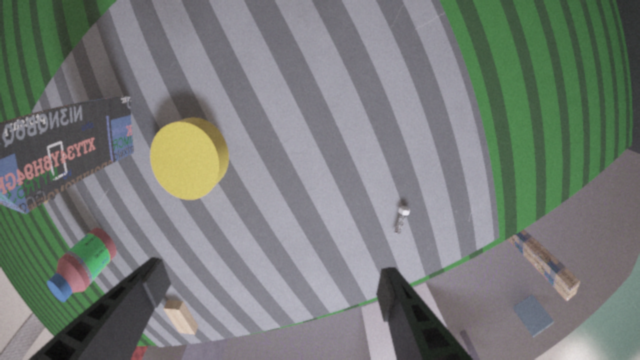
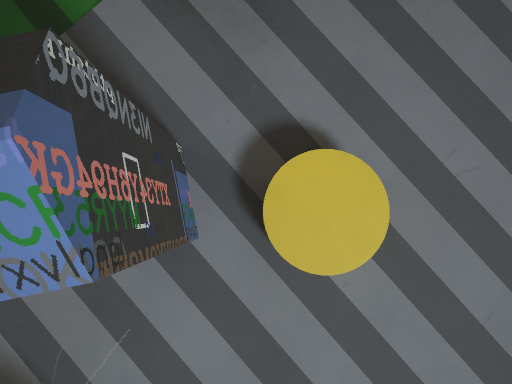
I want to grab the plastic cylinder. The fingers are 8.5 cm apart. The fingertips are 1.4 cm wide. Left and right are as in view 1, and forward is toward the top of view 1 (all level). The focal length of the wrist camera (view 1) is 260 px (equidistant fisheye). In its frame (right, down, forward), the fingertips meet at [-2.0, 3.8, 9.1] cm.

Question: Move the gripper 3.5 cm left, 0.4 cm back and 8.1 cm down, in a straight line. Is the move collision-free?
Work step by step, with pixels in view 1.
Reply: Path of the gripper's tip: [265, 281] to [234, 199]
Height above the table: 13.2 cm to 5.1 cm
Nothing is in the way.
Answer: Yes

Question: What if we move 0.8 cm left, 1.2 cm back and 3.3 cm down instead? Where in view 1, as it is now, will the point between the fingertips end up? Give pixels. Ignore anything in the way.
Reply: [262, 254]

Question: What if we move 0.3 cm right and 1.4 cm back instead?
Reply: [277, 307]

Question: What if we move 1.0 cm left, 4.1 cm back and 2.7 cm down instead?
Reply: [264, 301]
